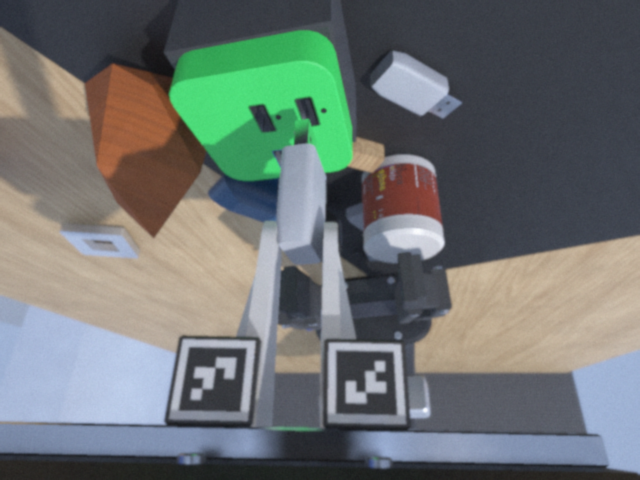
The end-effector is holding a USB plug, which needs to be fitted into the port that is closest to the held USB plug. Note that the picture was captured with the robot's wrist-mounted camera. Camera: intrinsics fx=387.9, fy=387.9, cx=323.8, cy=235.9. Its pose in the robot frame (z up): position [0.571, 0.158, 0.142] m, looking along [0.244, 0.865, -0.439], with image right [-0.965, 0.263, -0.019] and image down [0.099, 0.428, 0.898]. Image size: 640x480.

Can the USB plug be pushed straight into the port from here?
Yes. It's lined up and straight, so slide it straight in.
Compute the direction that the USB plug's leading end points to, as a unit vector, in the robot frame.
[0.00, 0.00, -1.00]
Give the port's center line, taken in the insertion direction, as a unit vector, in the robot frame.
[0.00, 0.00, -1.00]
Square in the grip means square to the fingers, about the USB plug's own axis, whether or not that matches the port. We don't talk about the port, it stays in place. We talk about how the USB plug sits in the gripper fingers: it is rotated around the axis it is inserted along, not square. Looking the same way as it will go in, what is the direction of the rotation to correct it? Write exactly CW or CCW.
CW
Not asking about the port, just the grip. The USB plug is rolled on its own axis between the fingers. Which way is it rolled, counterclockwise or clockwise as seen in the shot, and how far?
Counterclockwise, 13°
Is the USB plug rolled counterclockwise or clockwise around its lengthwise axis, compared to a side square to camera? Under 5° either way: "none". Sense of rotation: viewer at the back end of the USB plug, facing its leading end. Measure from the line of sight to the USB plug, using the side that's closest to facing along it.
Counterclockwise
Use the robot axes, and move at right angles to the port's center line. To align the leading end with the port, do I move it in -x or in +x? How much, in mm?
0.0 mm
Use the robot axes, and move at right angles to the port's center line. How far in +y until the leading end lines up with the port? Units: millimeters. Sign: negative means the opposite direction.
0.4
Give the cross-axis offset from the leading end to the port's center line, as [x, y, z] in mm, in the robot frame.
[0.0, 0.4, 0.0]
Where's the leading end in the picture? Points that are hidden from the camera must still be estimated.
[306, 132]
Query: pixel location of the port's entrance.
[307, 112]
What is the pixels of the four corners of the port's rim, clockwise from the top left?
[295, 99], [310, 97], [319, 124], [305, 126]
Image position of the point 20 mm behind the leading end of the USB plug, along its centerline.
[304, 184]
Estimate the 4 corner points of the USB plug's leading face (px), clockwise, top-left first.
[294, 120], [308, 118], [317, 143], [304, 145]
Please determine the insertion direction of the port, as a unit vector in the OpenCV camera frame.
[0.02, -0.90, 0.44]
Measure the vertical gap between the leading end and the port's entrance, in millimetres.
8.6 mm
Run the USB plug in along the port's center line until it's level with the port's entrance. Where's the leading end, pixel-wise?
[307, 111]
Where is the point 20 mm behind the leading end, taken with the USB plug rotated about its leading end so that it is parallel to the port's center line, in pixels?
[304, 184]
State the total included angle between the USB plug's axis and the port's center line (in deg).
0°
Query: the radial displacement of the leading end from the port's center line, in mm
0.4 mm
